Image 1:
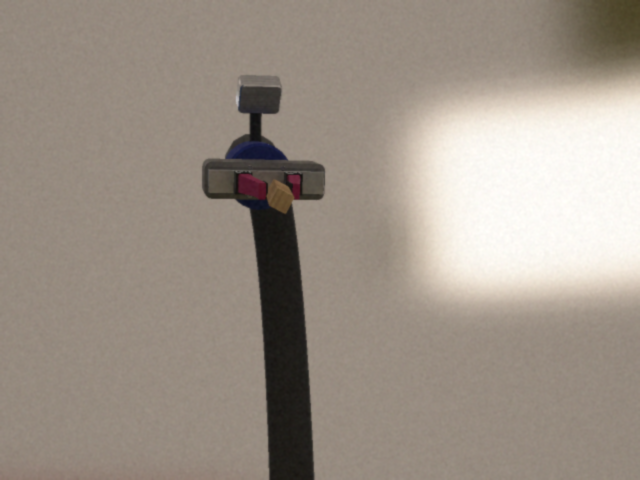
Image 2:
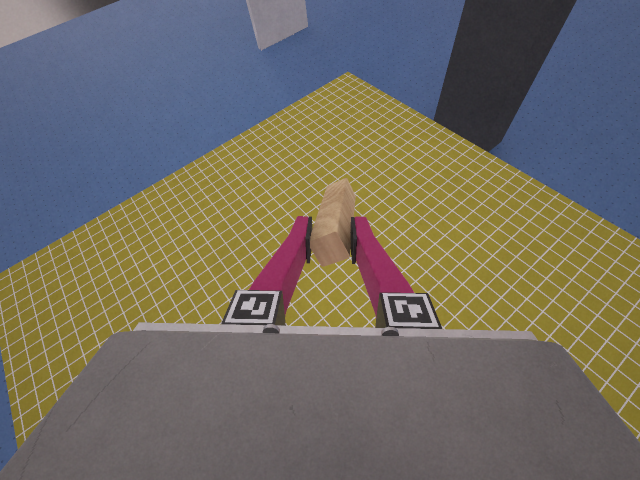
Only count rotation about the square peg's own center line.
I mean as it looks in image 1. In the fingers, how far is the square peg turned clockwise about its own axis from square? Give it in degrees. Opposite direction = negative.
27

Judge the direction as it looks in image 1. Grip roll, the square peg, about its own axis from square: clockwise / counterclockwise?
Clockwise
